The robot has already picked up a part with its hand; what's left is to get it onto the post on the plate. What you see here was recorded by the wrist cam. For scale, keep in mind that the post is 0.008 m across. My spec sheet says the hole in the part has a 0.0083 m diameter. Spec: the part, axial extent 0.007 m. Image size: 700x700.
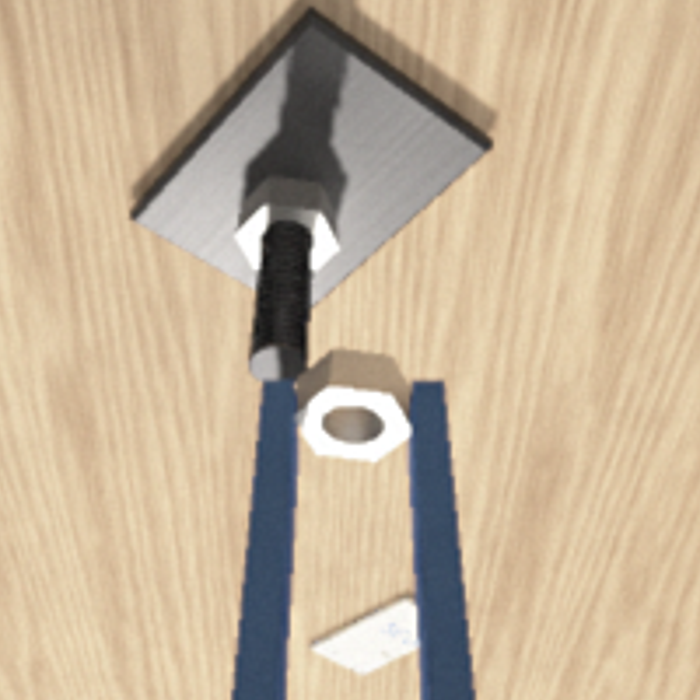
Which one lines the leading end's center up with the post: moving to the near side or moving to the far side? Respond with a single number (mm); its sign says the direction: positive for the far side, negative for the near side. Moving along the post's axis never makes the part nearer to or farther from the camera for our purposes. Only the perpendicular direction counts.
-0.7
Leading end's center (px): (355, 383)
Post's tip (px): (278, 367)
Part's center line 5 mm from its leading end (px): (353, 413)
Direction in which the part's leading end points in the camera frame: [0.06, -0.70, 0.72]
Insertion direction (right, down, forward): [0.00, -0.68, 0.73]
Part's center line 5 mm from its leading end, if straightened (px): (355, 413)
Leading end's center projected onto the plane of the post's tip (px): (355, 374)
